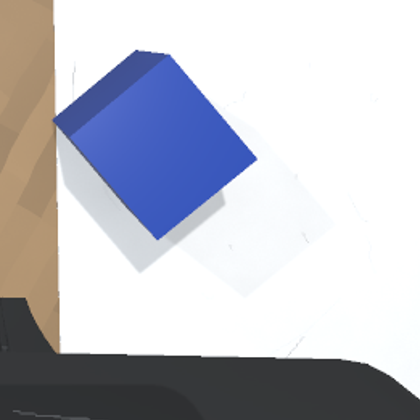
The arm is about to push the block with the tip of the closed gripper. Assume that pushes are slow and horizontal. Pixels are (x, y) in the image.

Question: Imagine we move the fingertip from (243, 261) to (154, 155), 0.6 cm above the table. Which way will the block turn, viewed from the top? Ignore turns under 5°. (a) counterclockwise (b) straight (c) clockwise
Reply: b
